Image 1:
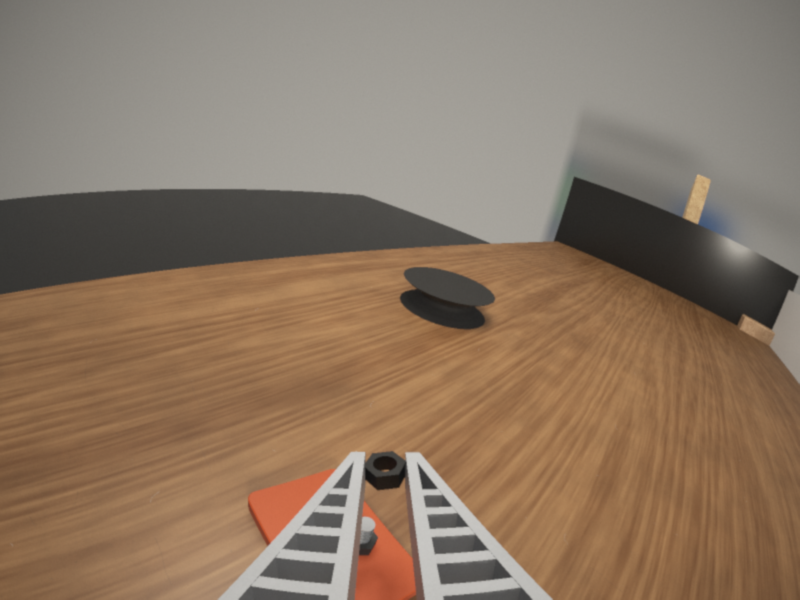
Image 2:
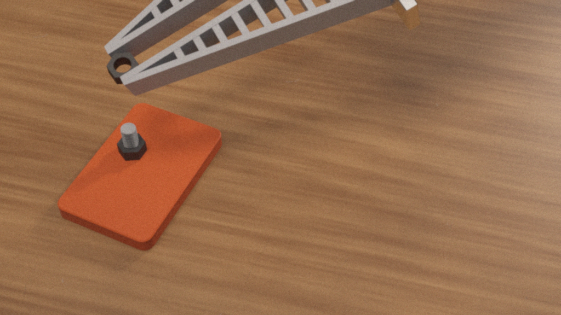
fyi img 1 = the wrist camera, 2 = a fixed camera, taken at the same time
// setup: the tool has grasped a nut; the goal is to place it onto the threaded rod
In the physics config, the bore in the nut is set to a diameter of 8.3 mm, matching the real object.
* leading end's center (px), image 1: (385, 477)
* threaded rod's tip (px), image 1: (366, 523)
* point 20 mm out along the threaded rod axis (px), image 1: (375, 496)
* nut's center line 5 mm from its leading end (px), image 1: (385, 467)
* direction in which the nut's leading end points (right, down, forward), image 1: [0.02, 0.96, 0.28]
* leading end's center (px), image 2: (124, 72)
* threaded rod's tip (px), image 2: (128, 128)
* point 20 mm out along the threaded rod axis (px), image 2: (122, 100)
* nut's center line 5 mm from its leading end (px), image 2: (123, 66)
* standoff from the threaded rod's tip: 37 mm
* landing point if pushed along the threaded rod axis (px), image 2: (135, 124)
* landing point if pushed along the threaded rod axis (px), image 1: (367, 531)

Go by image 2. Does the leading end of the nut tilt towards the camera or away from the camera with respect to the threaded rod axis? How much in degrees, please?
away, 15°

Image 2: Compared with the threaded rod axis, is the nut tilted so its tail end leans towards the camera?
yes

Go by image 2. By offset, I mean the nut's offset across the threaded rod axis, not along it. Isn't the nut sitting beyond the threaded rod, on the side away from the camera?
Yes

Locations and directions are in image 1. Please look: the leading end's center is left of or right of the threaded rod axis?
right
